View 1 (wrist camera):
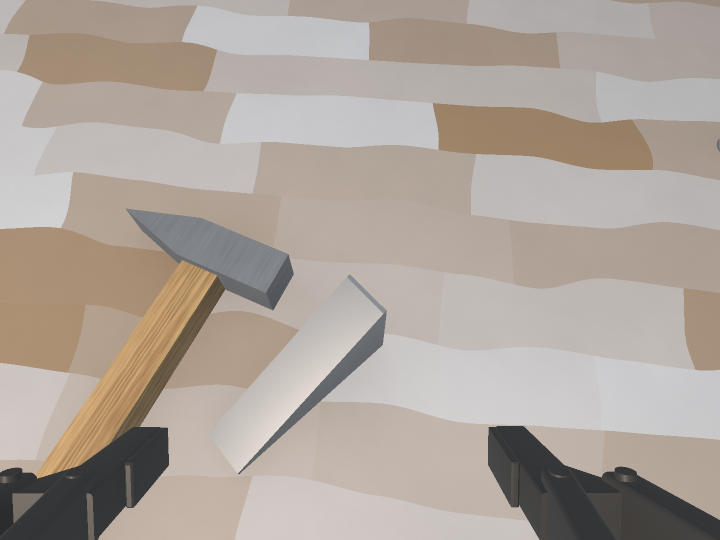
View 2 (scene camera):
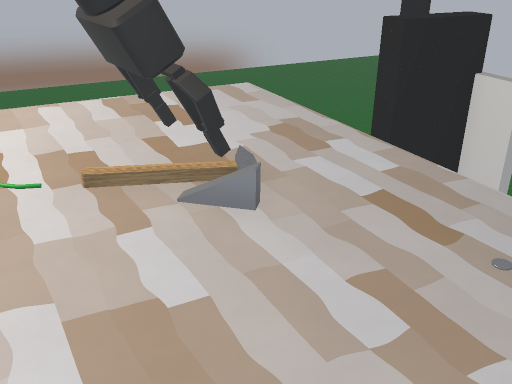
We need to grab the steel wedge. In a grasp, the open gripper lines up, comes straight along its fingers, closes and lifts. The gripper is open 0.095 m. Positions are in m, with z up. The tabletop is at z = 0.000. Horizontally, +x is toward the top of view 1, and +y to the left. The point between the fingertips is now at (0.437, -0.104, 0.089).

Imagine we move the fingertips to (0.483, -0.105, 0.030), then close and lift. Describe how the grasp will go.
It slips out of the fingers as they lift.

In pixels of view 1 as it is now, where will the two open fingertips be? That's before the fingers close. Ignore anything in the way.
(232, 355) and (448, 354)
